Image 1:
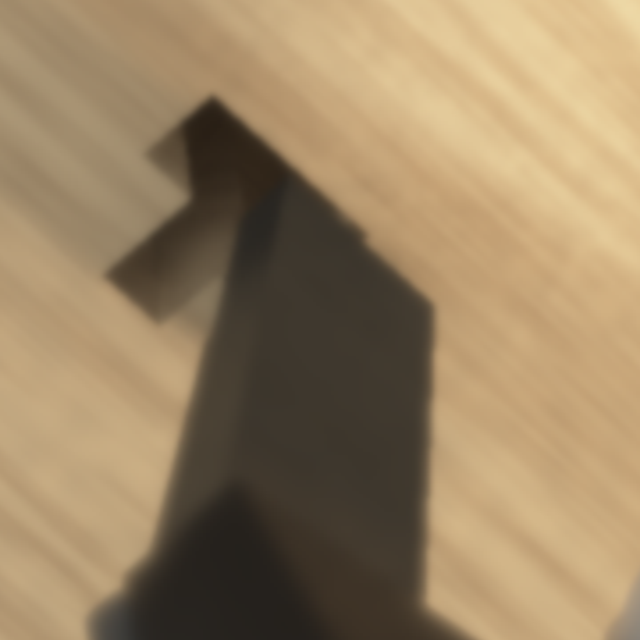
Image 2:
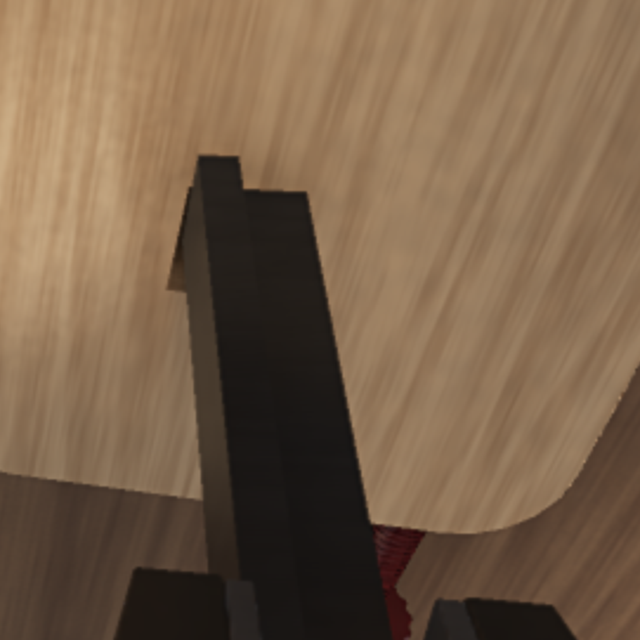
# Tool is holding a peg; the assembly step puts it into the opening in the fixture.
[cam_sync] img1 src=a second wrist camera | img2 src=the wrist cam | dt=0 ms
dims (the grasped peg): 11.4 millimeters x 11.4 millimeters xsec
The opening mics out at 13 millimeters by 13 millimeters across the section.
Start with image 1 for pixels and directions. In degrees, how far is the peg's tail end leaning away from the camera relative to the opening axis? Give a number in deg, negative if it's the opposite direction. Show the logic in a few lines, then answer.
Tip at (292, 301)
20 mm back along its center line: (264, 456)
If it were straight, that would be at (328, 483)
The difference has a component of 31.0 px closer to the camera
At about 16.61 px/mm, that's 31.0 / 16.61 = 1.9 mm
Its tail end leans asin(1.9 / 20) = 5° that way, so its tip points farther from the camera
So: -5
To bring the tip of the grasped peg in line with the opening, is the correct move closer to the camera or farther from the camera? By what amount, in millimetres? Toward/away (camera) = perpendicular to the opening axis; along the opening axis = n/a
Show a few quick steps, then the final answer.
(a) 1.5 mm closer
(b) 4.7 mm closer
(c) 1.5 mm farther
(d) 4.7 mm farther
Image 1: tip at (292, 301), opening at (209, 234)
Image 2: tip at (246, 201), opening at (239, 248)
Let g be the gap along the axis, d the offset away from image 1's camera, and s the offset to the right in image 1
s ≈ 4.1 mm
In image 1 it looks 4.5 mm out along the axis: 0.44 g + 0.9 d - 0.03 s = 4.5
In image 2 it looks -4.5 mm out along the axis: 0.56 g - 0.5 d - 0.66 s = -4.5
Solving: g = 1.0 mm, d = 4.7 mm
So: b
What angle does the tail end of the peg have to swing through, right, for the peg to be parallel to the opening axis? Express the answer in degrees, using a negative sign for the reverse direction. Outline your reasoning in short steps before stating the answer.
Tip at (292, 301)
20 mm back along its center line: (264, 456)
If it were straight, that would be at (328, 483)
The difference has a component of 58.6 px left
At about 20.09 px/mm, that's 58.6 / 20.09 = 2.9 mm
Its tail end leans asin(2.9 / 20) = 8° that way, so its tip points right
So: 8
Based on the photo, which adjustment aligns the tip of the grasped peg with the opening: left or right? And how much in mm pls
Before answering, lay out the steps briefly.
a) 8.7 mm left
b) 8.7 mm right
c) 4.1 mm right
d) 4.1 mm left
Tip at (292, 301), opening at (209, 234)
Gap along the axis ≈ 1.0 mm
Pushed straight in, it lands at (290, 293)
Its miss has a component of 71.0 px right
Scale that way ≈ 17.22 px/mm
Offset = 71.0 / 17.22 = 4.1 mm
So: d
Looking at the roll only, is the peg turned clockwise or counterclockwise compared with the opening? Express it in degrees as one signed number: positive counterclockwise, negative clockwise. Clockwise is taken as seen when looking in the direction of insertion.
3
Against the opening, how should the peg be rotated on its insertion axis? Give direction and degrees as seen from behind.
Clockwise 3°
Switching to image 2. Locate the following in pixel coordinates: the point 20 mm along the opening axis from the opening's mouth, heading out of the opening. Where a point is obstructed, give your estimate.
(252, 371)
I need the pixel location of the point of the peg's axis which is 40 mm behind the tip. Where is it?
(294, 545)
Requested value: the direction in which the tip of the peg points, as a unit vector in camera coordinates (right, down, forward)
[0.04, -0.73, 0.68]
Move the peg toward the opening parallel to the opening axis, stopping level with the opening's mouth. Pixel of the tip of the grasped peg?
(246, 196)
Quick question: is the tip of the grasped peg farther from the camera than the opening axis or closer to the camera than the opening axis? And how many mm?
Closer, 6.1 mm
